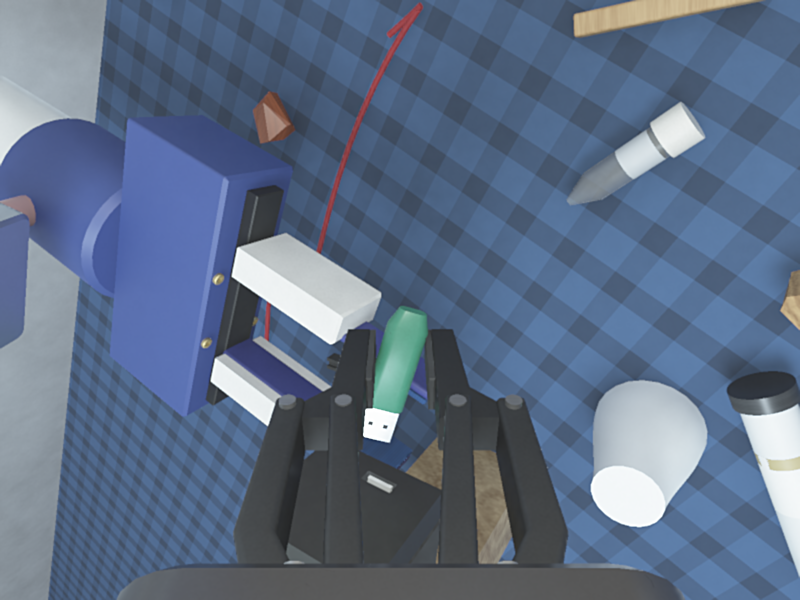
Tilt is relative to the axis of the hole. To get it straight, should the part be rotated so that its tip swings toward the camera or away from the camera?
Away from the camera
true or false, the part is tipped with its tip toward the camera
true
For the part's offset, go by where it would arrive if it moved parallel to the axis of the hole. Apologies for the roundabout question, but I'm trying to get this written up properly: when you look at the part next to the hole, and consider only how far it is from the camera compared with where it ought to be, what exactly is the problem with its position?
It's too far from the camera
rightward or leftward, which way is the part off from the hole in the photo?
leftward
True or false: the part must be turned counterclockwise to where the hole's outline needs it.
False
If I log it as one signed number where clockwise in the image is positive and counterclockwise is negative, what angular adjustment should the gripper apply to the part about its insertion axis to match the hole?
31°
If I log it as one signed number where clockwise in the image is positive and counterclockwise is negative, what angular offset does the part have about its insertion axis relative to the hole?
-31°
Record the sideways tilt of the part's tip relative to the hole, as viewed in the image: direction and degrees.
Left, 13°
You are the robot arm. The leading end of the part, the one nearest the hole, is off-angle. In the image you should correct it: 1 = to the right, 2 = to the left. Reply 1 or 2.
1
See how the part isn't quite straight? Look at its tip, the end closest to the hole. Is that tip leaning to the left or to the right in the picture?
Left
